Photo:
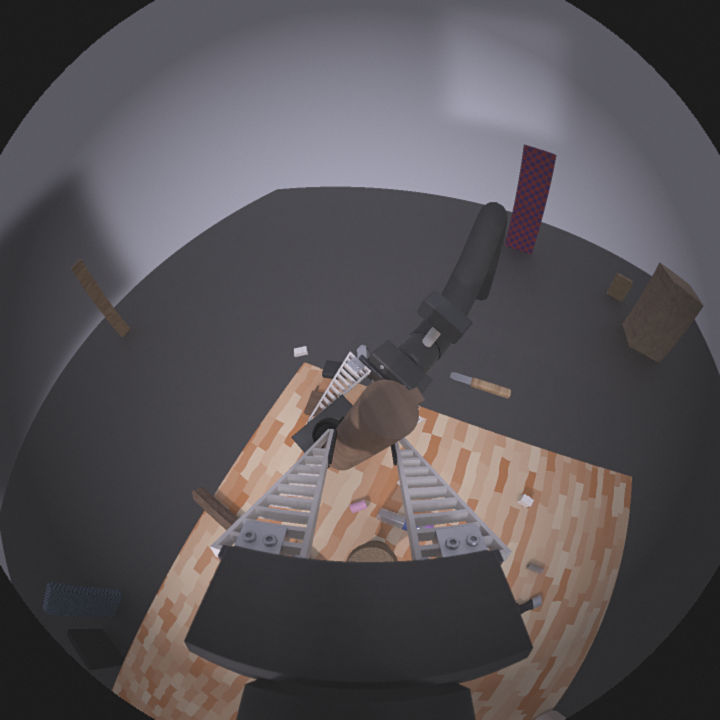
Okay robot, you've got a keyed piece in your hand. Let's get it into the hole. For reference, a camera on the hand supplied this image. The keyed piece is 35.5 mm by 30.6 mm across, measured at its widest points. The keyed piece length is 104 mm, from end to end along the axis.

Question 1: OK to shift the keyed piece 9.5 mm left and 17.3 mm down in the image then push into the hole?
No. That move goes the wrong way. Tilt the keyed piece's rear end 11° left and 8° down in the image, pivoting on its leading end. Roll it 16° counterclockwise, as seen from its rear end. Move the keyed piece 9.5 mm left and 17.3 mm up in the image. Then push it straight in.
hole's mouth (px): [330, 434]
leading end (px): [341, 452]
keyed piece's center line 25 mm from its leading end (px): [349, 446]
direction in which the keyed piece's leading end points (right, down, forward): [-0.29, 0.52, 0.81]
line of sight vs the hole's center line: 8°
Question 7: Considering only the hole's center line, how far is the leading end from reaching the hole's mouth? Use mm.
Hard to tell from nearly end-on: roughly 5 to 29 mm. A side view would help.
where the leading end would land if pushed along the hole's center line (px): [340, 453]
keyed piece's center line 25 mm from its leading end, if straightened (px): [342, 450]
